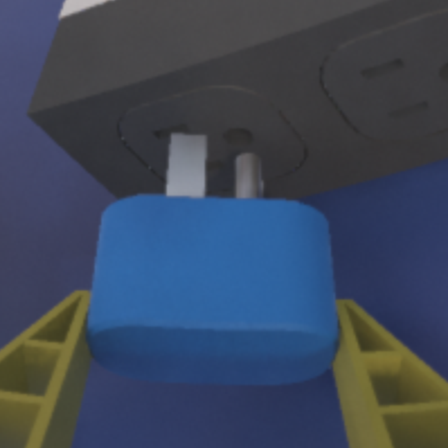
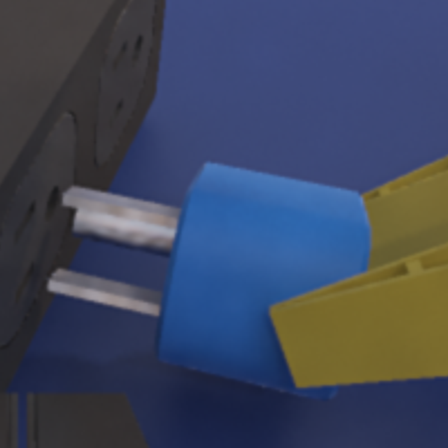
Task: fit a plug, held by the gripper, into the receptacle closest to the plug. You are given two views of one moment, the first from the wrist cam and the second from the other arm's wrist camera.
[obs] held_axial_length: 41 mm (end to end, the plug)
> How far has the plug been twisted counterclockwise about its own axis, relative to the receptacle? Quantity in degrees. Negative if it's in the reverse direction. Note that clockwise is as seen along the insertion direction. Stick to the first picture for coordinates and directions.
-31.4

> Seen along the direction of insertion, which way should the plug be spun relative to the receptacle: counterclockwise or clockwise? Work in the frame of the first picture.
It should be spun counterclockwise.

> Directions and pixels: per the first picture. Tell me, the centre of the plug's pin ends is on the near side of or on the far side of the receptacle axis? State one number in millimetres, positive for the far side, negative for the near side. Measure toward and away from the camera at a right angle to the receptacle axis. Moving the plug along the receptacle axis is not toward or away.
-1.0

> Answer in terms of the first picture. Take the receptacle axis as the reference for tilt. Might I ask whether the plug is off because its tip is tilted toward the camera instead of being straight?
No

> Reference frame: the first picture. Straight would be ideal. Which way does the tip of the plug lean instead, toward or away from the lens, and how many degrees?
Away from the lens, 2.8°

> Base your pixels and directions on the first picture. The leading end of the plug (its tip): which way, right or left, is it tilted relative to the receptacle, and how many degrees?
Left, 4.1°
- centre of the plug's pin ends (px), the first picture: (216, 158)
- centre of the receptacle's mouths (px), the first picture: (211, 144)
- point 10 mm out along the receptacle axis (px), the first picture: (206, 186)
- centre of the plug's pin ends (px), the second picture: (65, 229)
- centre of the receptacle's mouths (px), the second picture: (37, 229)
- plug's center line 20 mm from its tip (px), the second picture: (198, 258)
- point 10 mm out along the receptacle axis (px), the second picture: (101, 248)
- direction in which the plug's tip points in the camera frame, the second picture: [-0.96, -0.20, 0.22]
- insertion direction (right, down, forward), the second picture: [-0.93, -0.26, 0.28]
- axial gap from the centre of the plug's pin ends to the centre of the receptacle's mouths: 3.8 mm
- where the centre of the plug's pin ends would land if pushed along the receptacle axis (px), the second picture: (41, 222)
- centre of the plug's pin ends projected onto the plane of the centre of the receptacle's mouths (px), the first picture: (218, 142)

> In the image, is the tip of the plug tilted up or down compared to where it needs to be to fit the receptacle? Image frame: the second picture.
down

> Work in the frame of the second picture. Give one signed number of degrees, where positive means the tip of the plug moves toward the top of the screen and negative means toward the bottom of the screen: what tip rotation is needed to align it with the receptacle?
3.6
